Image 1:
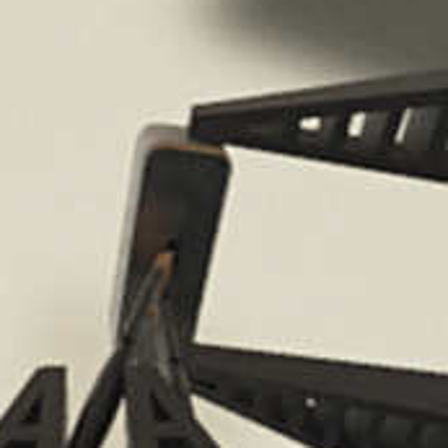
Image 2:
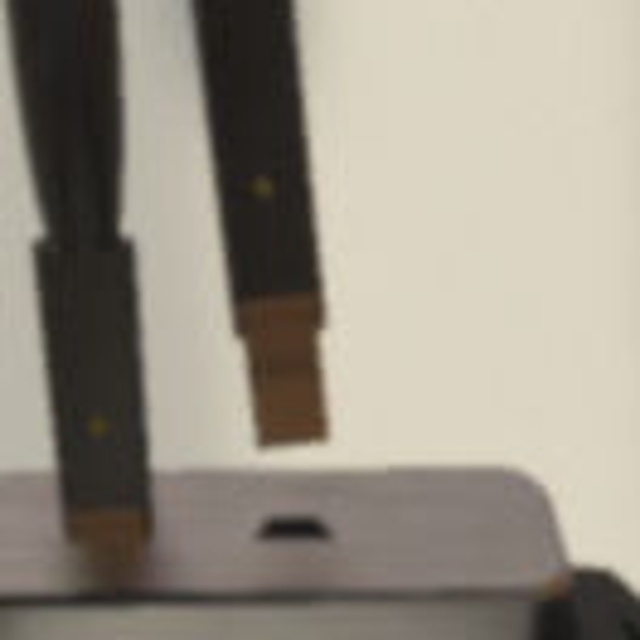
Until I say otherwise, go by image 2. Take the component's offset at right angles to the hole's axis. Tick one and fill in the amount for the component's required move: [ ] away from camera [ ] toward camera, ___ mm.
Toward camera, 2 mm

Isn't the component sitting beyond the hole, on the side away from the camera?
Yes

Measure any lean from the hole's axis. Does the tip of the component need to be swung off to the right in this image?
No.

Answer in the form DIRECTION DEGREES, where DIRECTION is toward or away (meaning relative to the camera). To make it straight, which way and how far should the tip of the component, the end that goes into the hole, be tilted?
away 15.5

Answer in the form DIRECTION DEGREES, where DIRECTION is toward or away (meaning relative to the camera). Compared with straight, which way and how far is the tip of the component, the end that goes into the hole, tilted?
toward 15.5

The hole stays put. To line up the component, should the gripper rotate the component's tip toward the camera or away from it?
Rotate the tip 15.5° away from the camera.
